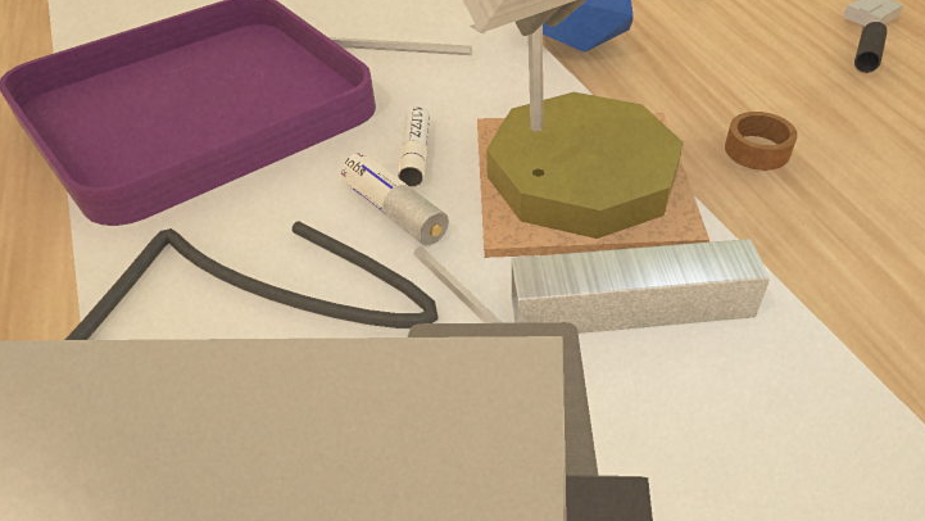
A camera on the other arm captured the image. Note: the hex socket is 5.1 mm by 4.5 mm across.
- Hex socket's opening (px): (538, 172)
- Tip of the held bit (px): (537, 128)
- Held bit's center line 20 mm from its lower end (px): (536, 78)
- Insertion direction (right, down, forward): [-0.01, 0.67, 0.74]
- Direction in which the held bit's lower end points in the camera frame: [0.03, 0.65, 0.76]
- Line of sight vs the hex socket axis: 52.5°
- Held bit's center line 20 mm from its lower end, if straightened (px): (538, 77)
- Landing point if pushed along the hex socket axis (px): (535, 173)
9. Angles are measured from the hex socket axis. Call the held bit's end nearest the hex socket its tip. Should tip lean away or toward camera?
toward
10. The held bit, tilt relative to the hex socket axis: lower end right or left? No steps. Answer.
Right
